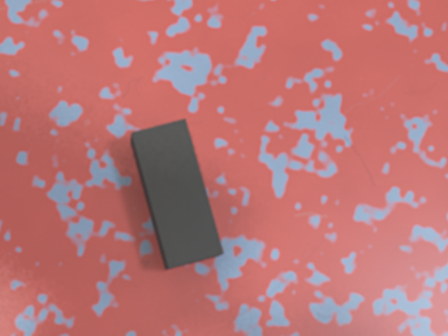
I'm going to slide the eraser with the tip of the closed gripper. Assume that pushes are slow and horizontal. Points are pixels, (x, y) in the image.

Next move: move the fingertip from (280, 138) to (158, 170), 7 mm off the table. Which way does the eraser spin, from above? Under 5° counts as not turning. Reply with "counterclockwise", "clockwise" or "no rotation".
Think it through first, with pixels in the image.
In the image, it goes mostly left.
The center of mass is at (175, 195).
The push's line passes above the center of mass.
Pushing left, above the center of mass, turns it counterclockwise.
Answer: counterclockwise
